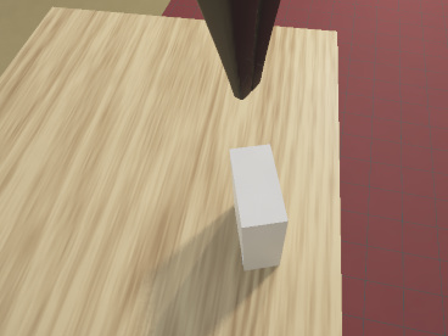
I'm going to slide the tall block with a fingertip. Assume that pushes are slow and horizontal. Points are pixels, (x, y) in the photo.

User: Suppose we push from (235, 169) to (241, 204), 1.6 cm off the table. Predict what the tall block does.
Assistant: It slides, and turns counterclockwise by about 25° (seen from above).
